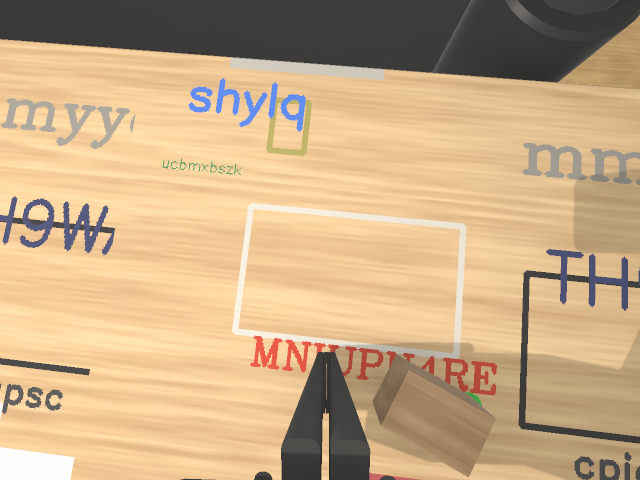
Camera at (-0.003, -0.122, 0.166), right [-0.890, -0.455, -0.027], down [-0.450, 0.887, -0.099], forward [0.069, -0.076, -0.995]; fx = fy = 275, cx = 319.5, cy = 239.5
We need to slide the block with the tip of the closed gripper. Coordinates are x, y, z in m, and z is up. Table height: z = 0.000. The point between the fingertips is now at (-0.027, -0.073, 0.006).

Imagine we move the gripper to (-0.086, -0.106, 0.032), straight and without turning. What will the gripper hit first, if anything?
The block
